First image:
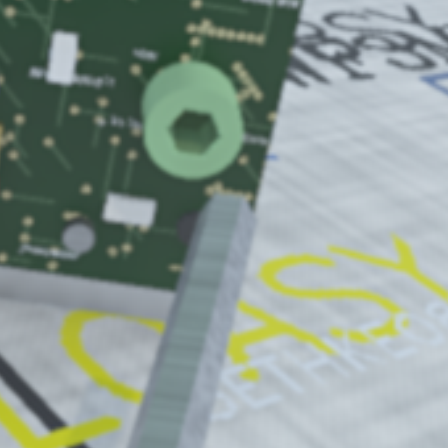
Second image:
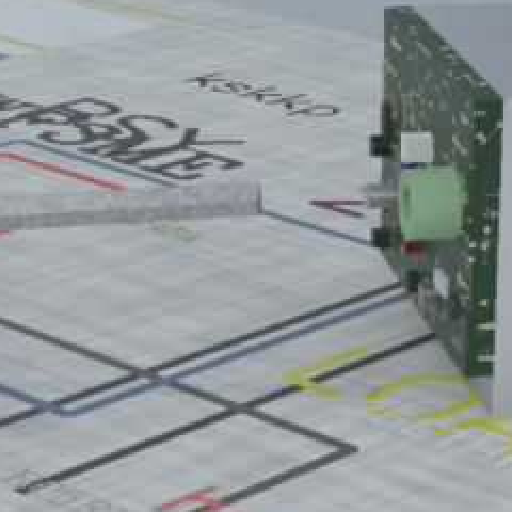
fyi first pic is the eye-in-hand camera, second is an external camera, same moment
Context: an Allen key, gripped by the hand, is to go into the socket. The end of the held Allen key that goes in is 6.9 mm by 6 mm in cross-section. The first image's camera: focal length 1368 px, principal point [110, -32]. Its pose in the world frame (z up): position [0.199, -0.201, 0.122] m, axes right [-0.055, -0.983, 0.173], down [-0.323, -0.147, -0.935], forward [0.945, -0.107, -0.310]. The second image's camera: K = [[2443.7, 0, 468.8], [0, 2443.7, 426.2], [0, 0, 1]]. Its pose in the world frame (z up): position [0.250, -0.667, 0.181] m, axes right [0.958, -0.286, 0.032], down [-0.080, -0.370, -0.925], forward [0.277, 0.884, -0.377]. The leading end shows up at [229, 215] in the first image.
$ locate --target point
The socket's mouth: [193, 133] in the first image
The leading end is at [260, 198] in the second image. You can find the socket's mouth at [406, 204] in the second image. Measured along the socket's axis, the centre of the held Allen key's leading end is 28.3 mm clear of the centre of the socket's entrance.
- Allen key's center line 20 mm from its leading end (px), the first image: [202, 313]
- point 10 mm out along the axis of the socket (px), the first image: [199, 165]
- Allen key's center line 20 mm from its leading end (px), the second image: [153, 204]
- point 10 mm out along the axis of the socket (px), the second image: [354, 206]
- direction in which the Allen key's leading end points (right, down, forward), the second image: [1.00, -0.06, 0.00]
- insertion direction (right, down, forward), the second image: [0.97, -0.06, 0.24]
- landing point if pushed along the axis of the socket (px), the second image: [408, 192]
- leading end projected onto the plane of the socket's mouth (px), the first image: [210, 116]
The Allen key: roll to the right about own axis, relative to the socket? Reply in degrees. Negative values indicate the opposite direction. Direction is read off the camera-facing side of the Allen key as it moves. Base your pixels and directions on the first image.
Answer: -11
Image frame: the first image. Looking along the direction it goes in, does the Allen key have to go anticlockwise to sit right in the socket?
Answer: No
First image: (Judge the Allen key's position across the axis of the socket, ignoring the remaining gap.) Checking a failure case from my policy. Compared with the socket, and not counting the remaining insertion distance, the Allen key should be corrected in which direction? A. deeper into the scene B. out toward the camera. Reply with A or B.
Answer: A
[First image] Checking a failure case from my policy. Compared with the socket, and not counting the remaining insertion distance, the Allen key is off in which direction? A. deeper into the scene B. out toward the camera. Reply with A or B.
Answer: B
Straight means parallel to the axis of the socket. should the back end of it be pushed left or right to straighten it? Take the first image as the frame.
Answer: right
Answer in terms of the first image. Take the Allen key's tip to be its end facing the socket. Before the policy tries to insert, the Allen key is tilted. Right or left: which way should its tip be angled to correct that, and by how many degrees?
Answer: Left, 14 degrees
